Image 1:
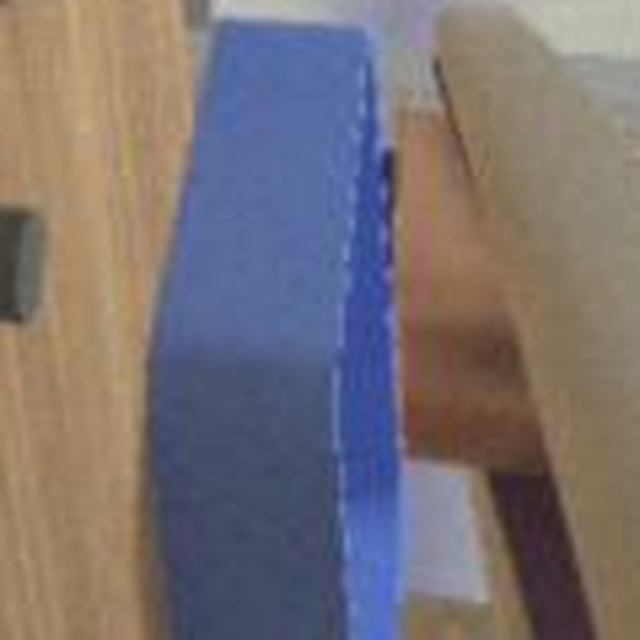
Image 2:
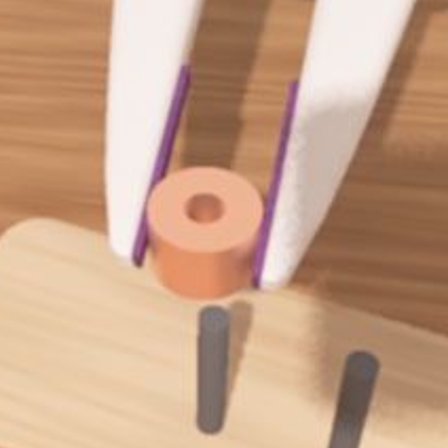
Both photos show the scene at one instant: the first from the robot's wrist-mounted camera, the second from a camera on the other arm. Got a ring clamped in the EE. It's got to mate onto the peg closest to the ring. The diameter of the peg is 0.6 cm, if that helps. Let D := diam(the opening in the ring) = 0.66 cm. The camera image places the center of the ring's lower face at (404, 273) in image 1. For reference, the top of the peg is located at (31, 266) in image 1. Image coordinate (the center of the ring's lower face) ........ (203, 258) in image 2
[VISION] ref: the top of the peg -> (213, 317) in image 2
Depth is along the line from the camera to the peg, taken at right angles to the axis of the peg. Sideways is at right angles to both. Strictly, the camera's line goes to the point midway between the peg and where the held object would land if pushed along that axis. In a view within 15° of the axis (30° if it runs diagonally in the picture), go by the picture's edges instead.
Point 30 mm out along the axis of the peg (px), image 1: (588, 321)
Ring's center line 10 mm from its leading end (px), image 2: (204, 217)
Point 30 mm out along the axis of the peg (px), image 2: (217, 204)
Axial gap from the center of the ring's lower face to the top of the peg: 20 mm
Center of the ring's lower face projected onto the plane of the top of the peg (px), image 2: (202, 332)
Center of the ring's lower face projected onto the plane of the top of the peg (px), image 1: (49, 239)

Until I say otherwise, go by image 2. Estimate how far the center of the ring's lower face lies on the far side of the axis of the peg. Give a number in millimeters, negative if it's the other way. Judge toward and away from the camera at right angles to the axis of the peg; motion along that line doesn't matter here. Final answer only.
-3

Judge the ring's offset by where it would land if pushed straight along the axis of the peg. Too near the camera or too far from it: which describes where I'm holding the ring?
Too near the camera.

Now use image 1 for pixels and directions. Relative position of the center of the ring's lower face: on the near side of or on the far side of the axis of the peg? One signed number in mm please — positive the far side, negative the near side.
4

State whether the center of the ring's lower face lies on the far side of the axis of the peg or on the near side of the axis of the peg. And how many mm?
Far side, 4 mm
